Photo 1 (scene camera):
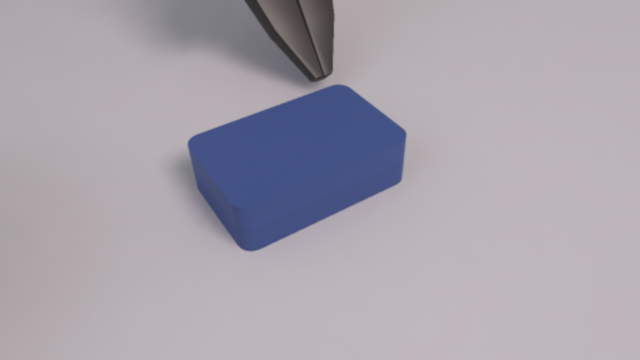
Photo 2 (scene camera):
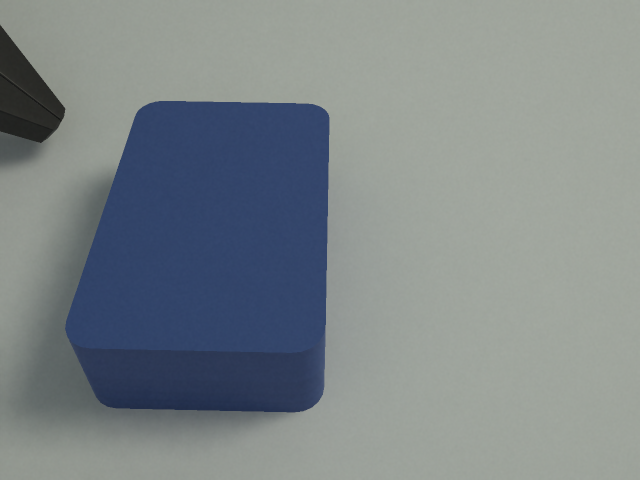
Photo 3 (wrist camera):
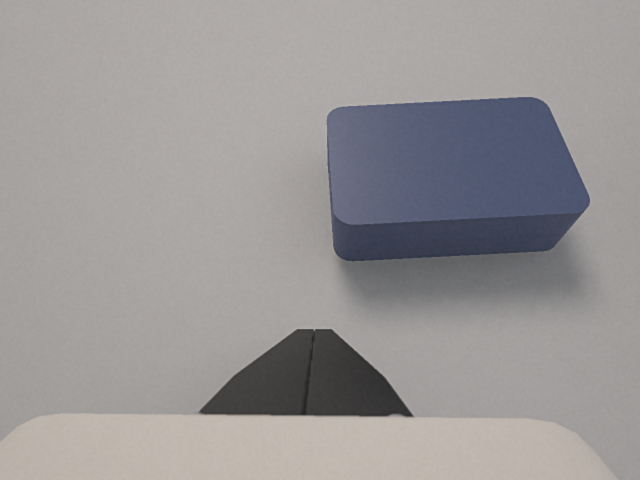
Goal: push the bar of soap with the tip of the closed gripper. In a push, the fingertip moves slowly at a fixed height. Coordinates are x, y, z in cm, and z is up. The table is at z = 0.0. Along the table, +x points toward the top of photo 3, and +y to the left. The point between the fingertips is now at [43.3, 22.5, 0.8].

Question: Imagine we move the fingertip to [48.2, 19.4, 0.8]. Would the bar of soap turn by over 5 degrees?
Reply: Yes.
